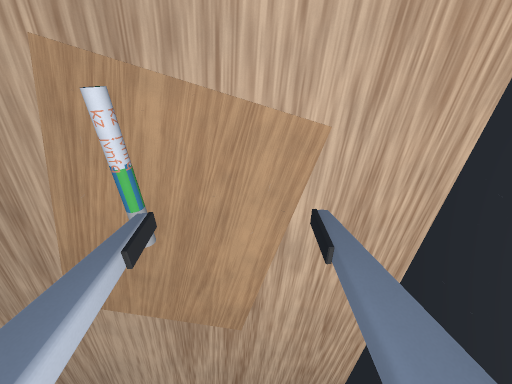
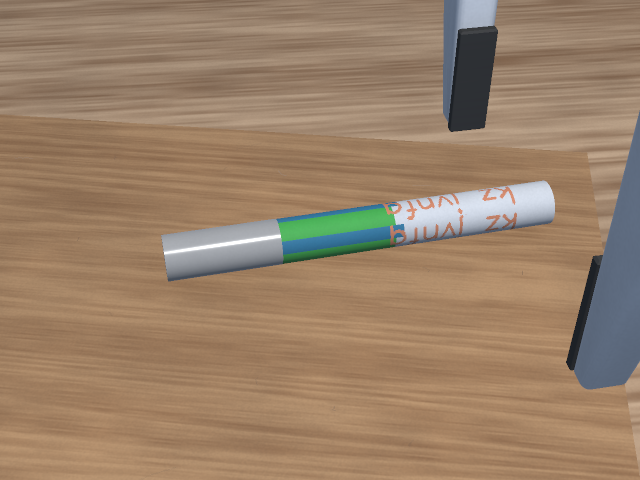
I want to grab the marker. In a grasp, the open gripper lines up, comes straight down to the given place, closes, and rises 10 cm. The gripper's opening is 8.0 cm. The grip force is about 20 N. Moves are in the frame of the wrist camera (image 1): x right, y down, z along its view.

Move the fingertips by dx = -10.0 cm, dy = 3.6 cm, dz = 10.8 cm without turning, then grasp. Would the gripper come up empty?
No.

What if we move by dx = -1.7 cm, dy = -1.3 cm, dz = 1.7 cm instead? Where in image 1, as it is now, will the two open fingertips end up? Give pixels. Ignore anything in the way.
[139, 193] and [275, 191]

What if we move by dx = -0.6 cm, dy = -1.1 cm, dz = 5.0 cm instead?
[177, 196] and [286, 194]

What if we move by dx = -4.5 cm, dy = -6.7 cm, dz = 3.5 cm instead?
[110, 112] and [231, 111]

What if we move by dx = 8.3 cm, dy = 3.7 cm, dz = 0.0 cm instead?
[317, 291] and [471, 287]

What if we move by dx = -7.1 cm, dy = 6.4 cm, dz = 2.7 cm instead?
[62, 315] and [189, 312]

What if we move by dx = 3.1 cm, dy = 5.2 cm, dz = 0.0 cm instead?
[216, 319] and [371, 315]

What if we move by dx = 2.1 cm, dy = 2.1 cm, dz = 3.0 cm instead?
[208, 246] and [332, 244]

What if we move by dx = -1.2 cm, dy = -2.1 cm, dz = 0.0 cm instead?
[131, 179] and [287, 176]
